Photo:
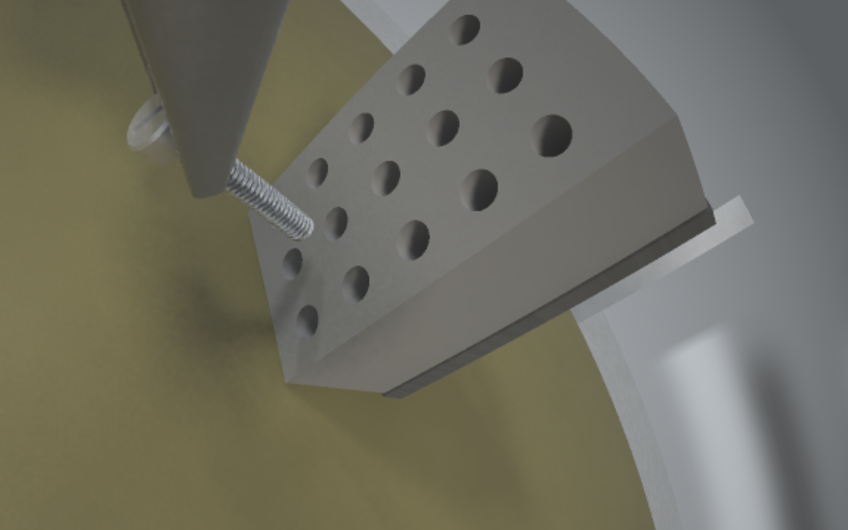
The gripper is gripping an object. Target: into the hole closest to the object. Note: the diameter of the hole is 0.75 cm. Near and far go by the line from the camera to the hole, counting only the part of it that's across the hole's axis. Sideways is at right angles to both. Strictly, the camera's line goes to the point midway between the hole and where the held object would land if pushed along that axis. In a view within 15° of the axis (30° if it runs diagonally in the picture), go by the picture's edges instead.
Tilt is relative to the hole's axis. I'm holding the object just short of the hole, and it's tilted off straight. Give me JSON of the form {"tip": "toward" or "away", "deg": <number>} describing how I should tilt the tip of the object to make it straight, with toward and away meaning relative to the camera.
{"tip": "toward", "deg": 12}

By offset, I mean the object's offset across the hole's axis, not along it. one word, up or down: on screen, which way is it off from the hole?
down

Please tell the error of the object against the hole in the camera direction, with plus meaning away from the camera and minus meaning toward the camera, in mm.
+1.8 mm

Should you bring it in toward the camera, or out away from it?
In toward the camera

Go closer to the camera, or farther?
Closer.

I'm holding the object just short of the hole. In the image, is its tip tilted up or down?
Down
